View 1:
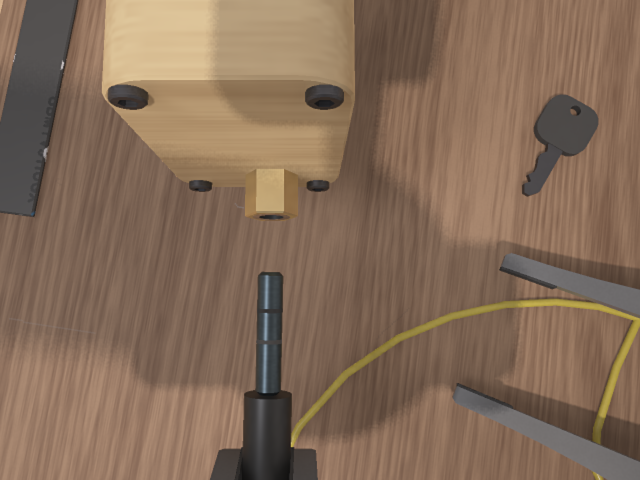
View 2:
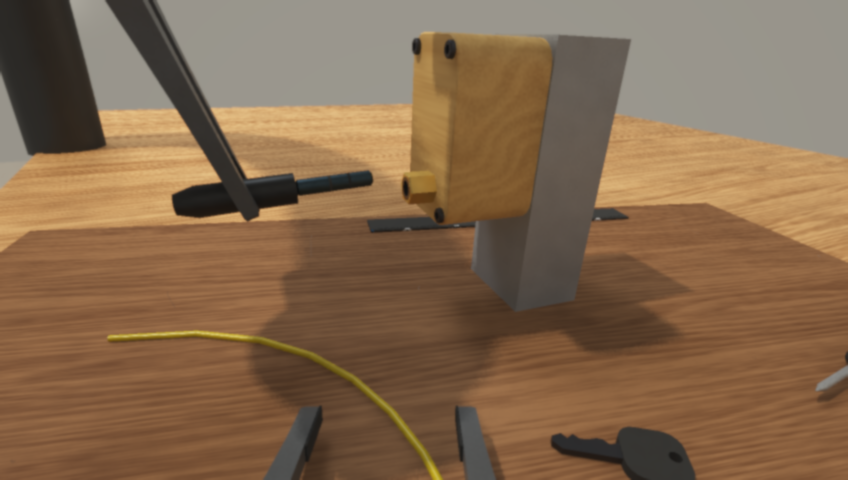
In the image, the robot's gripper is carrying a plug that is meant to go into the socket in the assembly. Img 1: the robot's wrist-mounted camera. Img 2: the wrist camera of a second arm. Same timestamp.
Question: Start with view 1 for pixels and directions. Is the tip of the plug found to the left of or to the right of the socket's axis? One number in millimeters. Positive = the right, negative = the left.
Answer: -0.1
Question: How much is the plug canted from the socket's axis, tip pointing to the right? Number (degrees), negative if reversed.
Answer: 1
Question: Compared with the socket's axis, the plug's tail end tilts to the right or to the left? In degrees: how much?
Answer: 1° left
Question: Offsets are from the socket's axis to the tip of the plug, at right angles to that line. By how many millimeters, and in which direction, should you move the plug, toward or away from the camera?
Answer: 5.7 mm away from the camera
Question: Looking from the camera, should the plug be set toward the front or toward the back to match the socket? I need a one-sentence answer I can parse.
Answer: It should be set toward the back.
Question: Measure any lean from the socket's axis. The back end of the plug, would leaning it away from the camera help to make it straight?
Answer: No
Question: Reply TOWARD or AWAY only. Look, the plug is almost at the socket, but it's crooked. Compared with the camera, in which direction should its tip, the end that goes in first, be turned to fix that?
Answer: AWAY
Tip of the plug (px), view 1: (270, 271)
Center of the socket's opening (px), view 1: (271, 217)
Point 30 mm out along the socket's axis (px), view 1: (270, 333)
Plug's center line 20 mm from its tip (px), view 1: (268, 353)
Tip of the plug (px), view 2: (371, 177)
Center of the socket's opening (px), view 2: (405, 188)
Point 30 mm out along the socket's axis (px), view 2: (334, 193)
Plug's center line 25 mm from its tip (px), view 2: (308, 186)
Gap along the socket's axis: 14.8 mm
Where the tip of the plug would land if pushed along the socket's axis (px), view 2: (406, 175)
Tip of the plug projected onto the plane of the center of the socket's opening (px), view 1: (271, 213)
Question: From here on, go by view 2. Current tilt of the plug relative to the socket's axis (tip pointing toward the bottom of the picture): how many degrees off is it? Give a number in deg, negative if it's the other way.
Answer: -4
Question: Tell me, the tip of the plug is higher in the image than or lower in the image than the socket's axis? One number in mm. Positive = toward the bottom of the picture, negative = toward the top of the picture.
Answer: -5.3
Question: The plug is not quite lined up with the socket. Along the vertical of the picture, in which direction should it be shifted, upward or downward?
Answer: Downward
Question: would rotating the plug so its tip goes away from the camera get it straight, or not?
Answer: yes
